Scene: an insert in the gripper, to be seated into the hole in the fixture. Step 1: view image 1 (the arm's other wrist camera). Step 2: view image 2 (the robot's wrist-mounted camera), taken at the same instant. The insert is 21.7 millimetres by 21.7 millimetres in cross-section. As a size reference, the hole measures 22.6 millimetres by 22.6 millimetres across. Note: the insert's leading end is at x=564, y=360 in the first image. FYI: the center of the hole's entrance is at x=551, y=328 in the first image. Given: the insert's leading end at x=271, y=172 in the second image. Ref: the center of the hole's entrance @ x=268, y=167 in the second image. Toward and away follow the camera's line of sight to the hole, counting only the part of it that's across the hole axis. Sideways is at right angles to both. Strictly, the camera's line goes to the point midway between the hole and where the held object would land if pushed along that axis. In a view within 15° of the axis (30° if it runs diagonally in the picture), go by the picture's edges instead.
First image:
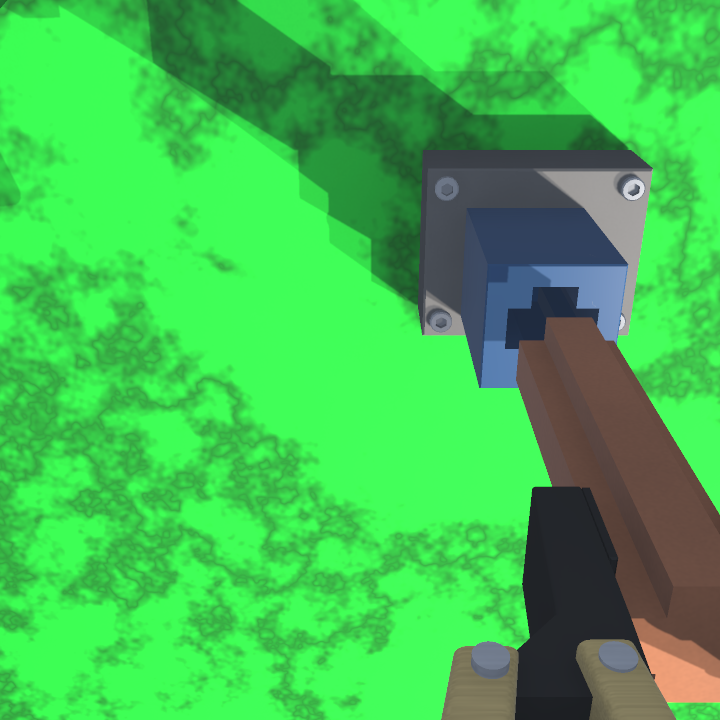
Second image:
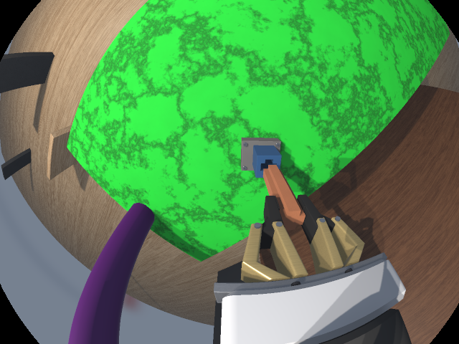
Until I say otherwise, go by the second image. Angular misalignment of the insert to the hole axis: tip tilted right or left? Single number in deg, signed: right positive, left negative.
0
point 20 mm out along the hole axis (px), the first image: x=568, y=364
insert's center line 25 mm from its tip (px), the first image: x=589, y=414
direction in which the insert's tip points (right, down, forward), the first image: [0.00, -0.44, 0.90]
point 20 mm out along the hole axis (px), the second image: x=271, y=173
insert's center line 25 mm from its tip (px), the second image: x=275, y=182
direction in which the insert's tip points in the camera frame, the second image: [0.00, -0.44, 0.90]
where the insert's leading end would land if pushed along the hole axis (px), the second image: x=268, y=167
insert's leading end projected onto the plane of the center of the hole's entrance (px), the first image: x=549, y=329
